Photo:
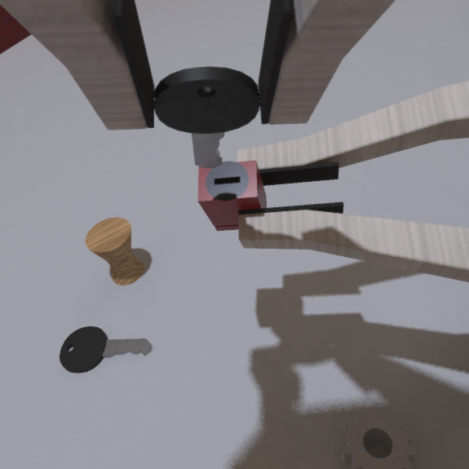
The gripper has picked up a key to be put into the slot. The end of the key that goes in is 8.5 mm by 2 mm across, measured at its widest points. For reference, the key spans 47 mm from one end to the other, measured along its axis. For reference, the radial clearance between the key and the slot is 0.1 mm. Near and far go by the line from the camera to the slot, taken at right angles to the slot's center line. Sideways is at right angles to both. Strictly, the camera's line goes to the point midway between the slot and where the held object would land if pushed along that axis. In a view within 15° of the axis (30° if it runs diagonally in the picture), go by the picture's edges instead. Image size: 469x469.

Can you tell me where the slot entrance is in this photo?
[227, 180]
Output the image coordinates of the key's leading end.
[209, 165]
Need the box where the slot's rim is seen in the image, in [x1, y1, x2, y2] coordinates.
[214, 176, 240, 184]
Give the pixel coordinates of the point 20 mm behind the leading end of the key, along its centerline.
[208, 134]
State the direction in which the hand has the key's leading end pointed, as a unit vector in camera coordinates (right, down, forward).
[-0.01, 0.34, 0.94]
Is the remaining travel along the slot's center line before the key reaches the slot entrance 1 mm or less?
no
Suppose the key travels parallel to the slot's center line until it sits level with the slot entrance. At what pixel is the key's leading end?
[219, 184]
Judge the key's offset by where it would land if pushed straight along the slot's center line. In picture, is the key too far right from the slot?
No
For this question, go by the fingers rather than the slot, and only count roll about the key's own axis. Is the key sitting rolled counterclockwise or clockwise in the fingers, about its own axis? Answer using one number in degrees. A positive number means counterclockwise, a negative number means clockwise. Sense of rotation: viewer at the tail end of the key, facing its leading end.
0
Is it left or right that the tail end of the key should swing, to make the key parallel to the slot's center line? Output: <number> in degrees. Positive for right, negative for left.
-10
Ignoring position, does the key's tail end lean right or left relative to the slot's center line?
right
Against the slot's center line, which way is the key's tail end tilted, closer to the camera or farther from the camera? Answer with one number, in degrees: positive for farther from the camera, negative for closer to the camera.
-9
